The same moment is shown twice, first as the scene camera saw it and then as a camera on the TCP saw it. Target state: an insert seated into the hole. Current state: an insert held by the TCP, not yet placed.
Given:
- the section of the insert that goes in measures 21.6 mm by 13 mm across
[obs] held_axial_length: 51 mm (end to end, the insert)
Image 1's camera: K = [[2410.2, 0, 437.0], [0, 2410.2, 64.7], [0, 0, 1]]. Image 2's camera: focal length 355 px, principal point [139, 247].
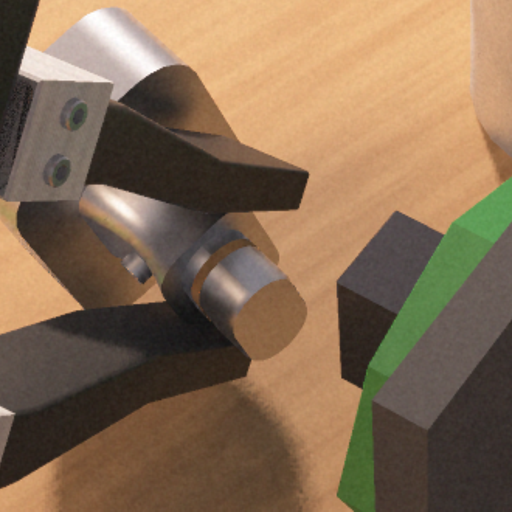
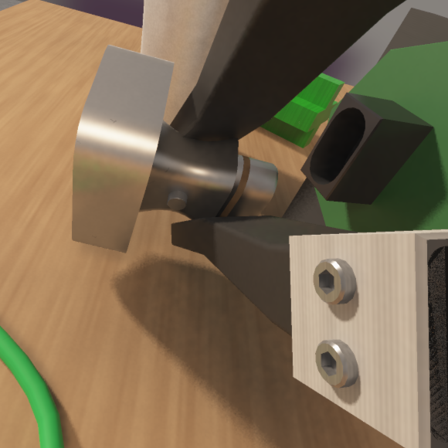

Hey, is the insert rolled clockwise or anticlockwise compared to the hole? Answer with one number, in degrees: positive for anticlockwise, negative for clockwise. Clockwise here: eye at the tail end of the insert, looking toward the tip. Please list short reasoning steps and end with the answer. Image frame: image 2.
Across its tip, its midline runs from [260, 180] to [260, 213]
Matched to the hole, that would run from [257, 185] to [263, 208]
So it's rolled about 18° clockwise
=> -18
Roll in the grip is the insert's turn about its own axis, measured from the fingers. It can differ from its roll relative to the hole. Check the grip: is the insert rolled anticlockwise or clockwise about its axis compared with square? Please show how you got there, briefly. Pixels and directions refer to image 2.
Across its tip, its midline runs from [260, 180] to [260, 213]
Square in the fingers, that would run from [265, 175] to [255, 217]
So it's rolled about 31° anticlockwise
=> anticlockwise
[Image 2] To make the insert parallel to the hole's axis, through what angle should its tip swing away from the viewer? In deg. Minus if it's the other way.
13
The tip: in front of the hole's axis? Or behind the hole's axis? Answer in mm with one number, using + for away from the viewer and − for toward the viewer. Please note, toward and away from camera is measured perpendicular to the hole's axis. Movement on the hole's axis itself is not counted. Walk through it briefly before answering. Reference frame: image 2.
Image 2: tip at [260, 196], hole at [335, 147]
Image 1: tip at [271, 320], hole at [366, 294]
Let g be the gap along the axis, d the offset away from image 2's camera, and s the offset downward in image 2
s ≈ 15.6 mm
In image 2 it looks 15.4 mm out along the axis: 0.75 g + 0.65 d - 0.06 s = 15.4
In image 1 it looks 11.5 mm out along the axis: 0.94 g - 0.3 d - 0.17 s = 11.5
Solving: g = 16.9 mm, d = 5.7 mm
=> 5.7
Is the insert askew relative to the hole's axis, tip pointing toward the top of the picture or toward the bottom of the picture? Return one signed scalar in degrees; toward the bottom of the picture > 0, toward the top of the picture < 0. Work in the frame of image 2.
8
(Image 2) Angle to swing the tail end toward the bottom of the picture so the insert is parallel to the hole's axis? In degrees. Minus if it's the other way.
8
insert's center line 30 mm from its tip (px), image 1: [155, 209]
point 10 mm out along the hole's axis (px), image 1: [312, 265]
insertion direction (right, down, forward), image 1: [0.84, 0.40, -0.36]
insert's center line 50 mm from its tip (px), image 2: [92, 153]
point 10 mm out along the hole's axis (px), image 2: [304, 143]
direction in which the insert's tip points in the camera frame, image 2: [0.97, 0.23, 0.07]
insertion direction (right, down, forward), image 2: [0.97, 0.04, 0.25]
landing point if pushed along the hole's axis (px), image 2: [309, 200]
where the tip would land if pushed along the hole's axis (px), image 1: [358, 368]
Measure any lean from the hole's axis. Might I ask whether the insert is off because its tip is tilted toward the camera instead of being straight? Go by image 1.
Yes
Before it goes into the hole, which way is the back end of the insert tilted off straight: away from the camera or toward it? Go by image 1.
The back end is tilted 7° away from the camera.
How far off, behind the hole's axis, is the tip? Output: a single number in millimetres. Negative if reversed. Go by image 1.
12.7
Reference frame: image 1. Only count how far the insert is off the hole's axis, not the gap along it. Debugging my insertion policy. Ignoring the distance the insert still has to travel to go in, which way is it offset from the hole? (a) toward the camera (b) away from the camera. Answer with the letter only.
b
